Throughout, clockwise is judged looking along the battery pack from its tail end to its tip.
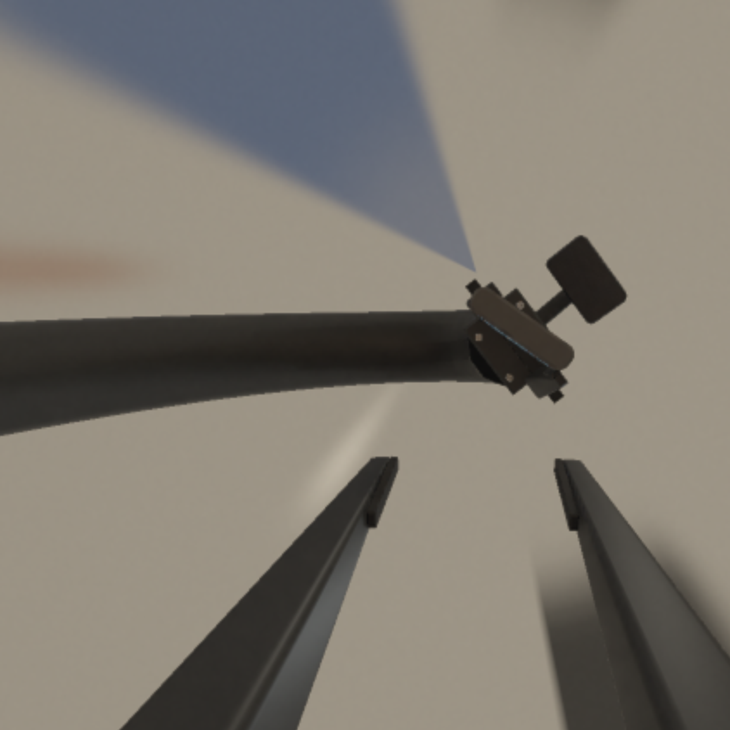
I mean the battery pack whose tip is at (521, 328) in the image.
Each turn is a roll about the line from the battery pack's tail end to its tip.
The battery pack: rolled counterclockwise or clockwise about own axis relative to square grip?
clockwise
